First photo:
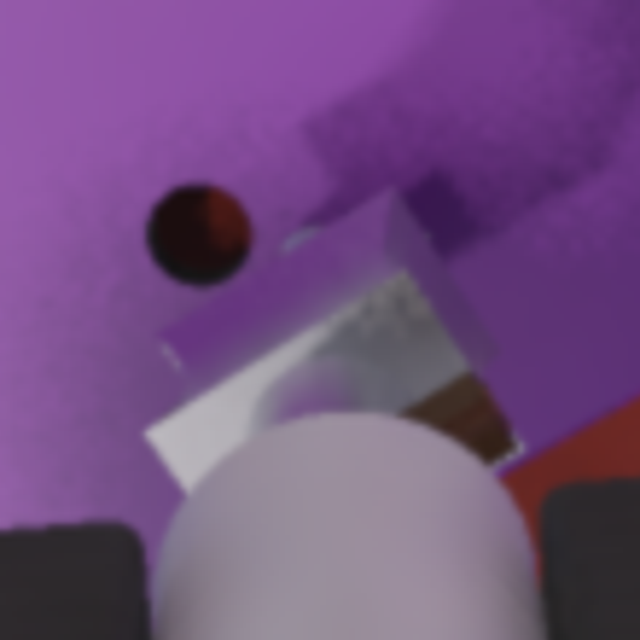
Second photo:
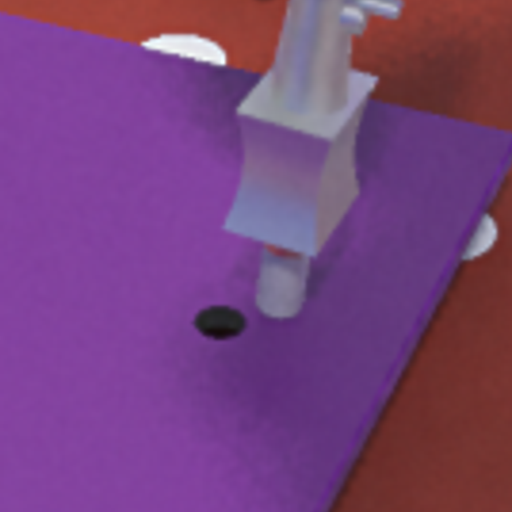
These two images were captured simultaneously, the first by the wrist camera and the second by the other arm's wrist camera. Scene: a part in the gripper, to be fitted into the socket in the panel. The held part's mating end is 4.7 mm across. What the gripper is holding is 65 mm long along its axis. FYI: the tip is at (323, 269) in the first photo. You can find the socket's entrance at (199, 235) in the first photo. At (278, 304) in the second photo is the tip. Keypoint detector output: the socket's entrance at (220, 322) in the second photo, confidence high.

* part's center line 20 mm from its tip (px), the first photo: (333, 413)
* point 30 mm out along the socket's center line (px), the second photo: (222, 52)
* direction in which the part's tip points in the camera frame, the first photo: [-0.07, -0.17, 0.98]
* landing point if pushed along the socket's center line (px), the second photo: (278, 307)
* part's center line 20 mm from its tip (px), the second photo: (303, 126)
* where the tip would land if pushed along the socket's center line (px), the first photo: (324, 267)
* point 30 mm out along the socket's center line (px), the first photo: (105, 457)
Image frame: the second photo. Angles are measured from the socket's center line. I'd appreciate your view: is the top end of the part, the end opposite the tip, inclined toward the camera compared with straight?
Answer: No
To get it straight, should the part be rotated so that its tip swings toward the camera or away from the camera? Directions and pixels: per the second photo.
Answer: Away from the camera
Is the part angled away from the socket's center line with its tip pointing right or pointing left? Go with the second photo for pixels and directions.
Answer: left
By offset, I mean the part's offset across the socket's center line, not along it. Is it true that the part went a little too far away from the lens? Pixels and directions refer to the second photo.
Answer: Yes
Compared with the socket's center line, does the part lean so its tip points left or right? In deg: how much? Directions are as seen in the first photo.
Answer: 5.8° left
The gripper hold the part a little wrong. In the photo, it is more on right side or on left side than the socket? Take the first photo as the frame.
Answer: Right side
